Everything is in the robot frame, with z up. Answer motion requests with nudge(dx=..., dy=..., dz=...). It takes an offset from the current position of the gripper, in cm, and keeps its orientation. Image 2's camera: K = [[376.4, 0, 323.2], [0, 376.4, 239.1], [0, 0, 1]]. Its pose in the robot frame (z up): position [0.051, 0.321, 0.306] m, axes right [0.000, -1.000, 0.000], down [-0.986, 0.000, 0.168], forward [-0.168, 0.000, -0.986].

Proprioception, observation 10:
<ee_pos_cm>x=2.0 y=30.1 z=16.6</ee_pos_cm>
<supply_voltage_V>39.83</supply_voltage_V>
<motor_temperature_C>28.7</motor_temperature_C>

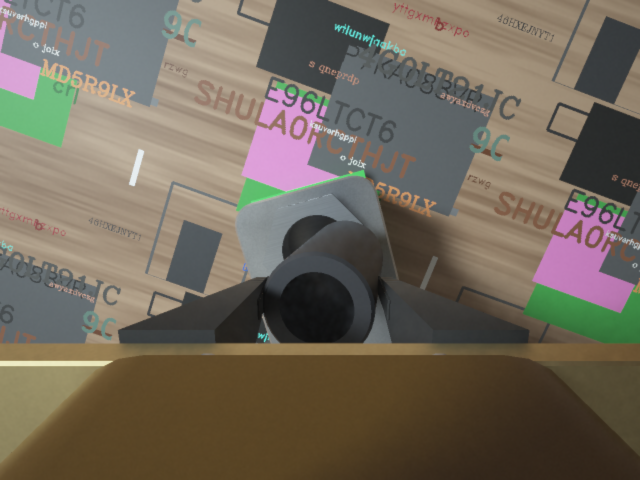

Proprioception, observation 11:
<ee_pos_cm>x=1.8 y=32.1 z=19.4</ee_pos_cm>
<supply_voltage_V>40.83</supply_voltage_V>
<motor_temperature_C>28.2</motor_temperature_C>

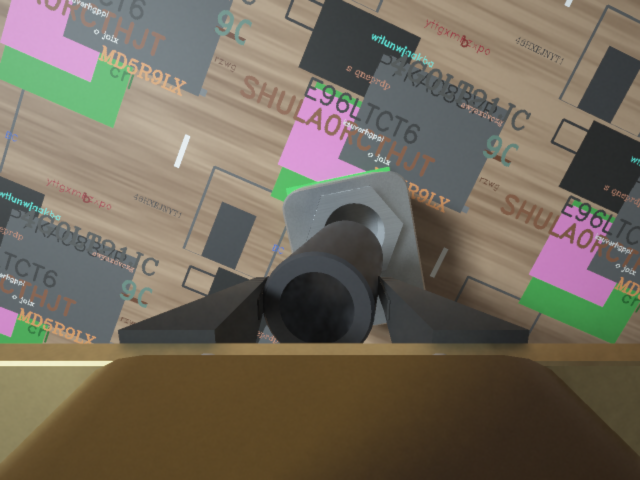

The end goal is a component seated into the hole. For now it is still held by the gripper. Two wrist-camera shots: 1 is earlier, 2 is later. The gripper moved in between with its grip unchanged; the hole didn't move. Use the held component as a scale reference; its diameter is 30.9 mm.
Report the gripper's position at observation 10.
x=2.0 y=30.1 z=16.6
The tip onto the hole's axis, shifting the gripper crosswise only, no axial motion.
nudge(dx=0.4, dy=-0.6, dz=0.0)
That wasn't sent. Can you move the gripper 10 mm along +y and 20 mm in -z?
nudge(dx=0.0, dy=1.0, dz=-2.0)
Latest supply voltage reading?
40.83 V
